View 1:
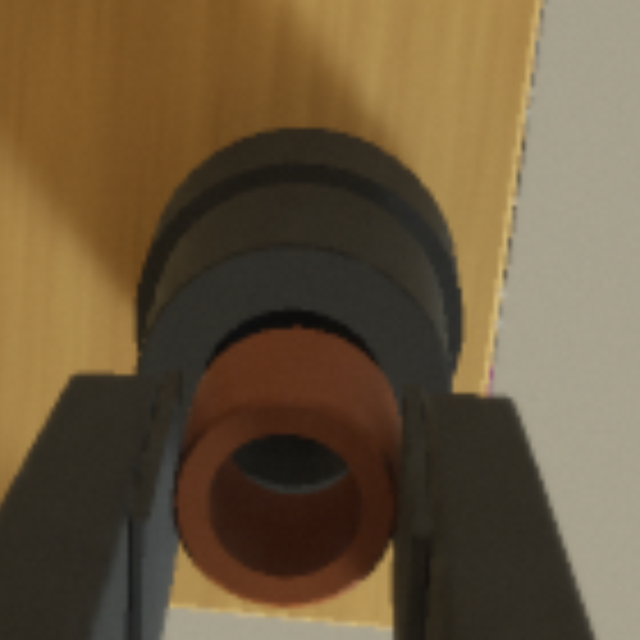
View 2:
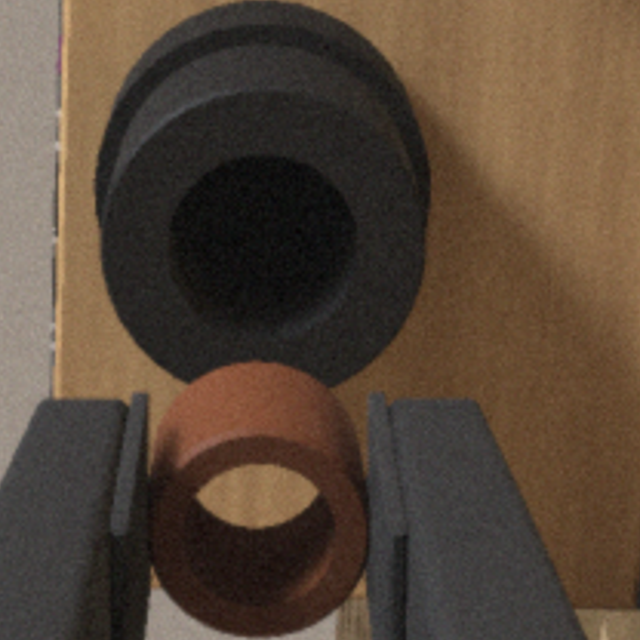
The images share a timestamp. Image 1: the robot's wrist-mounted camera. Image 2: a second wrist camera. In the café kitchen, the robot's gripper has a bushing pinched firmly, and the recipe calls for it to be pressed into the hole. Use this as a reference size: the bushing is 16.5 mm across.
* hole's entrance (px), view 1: (292, 399)
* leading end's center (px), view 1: (294, 428)
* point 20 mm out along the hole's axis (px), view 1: (286, 478)
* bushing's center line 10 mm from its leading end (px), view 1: (288, 475)
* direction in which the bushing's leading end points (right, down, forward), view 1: [0.01, -0.38, 0.93]
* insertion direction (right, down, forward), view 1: [0.00, -0.38, 0.93]
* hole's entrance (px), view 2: (263, 248)
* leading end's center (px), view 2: (256, 461)
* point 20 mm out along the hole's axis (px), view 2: (263, 309)
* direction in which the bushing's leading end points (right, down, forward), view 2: [-0.02, -0.31, 0.95]
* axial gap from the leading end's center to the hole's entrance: 32.2 mm
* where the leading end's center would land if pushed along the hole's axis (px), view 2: (256, 344)
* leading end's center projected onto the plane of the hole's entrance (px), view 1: (304, 306)
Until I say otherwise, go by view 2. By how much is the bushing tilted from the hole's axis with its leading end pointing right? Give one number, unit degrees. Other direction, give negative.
-1
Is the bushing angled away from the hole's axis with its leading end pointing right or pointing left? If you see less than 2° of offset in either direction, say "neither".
neither
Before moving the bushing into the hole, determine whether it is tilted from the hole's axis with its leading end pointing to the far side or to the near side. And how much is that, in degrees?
0°
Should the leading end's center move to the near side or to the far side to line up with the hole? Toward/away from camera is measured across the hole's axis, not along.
near side
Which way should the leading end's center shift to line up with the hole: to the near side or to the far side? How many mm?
9.1 mm to the near side
